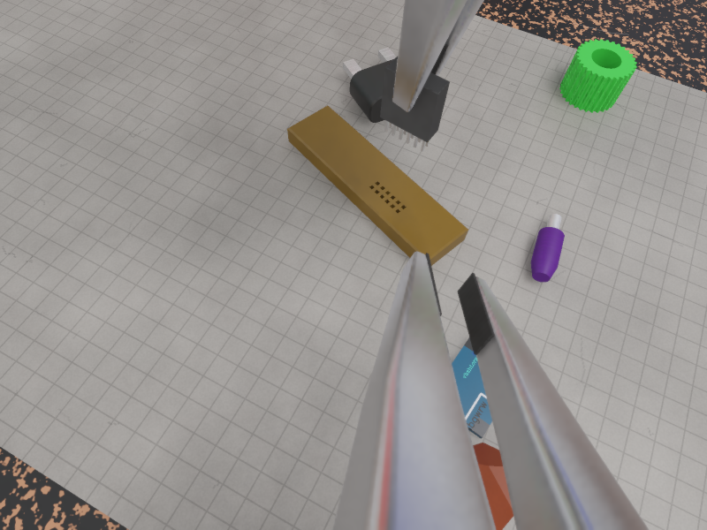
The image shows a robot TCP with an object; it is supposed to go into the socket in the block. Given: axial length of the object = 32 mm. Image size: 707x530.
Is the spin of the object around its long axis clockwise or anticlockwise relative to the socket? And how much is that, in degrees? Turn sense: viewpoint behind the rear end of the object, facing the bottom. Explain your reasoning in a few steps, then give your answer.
Across its bottom, its midline runs from [387, 127] to [425, 148]
Matched to the socket, that would run from [390, 125] to [422, 151]
So it's rolled about 14° anticlockwise
=> 14° anticlockwise

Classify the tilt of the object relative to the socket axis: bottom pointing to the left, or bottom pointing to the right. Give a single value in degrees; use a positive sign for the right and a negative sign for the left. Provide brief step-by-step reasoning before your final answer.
Bottom at [406, 138]
10 mm back along its center line: [409, 119]
If it were straight, that would be at [409, 119]
The difference has a component of 0.0 px to the right
At about 2.58 px/mm, that's 0.0 / 2.58 = 0.0 mm
Its rear end leans asin(0.0 / 10) = 0° that way
=> 0

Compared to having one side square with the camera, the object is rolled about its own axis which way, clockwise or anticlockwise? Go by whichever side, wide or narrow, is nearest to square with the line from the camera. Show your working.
Across its bottom, its midline runs from [387, 127] to [425, 148]
Square to the camera, that would run from [383, 134] to [429, 141]
So it's rolled about 25° clockwise
=> clockwise

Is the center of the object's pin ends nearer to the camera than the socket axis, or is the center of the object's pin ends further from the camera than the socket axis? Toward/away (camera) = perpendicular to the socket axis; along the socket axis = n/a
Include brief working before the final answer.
Bottom at [406, 138], socket at [387, 196]
Gap along the axis ≈ 32.6 mm
Pushed straight in, it lands at [397, 188]
Its miss has a component of 10.2 px further from the camera
Scale that way ≈ 1.73 px/mm
Offset = 10.2 / 1.73 = 5.9 mm
=> further

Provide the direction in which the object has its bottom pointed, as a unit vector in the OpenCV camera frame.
[-0.03, 0.49, 0.87]

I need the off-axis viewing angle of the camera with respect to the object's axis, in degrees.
44

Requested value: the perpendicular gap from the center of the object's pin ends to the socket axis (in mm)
7.1
